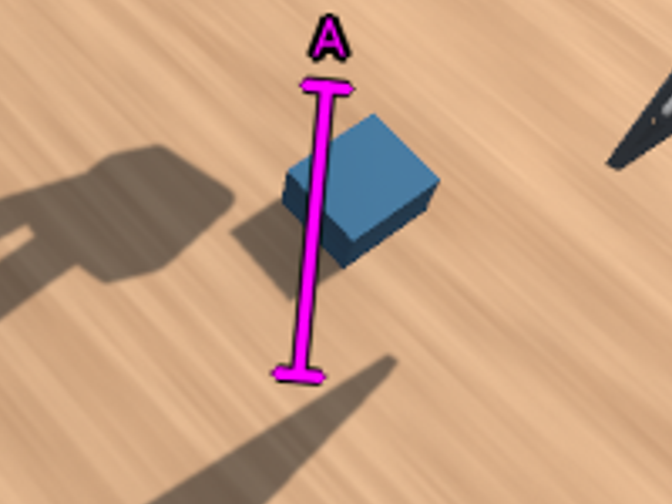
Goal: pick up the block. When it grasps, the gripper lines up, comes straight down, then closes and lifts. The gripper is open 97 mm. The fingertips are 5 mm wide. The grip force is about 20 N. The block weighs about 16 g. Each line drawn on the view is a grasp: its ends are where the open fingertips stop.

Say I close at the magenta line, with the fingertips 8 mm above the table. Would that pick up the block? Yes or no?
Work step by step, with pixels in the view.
Open fingertips: [298, 375] and [326, 87]
Way in: clear.
The fingers overlap it by 10 mm from their tips.
They meet a corner or a slope.
That's too steep for friction to hold.
Answer: No
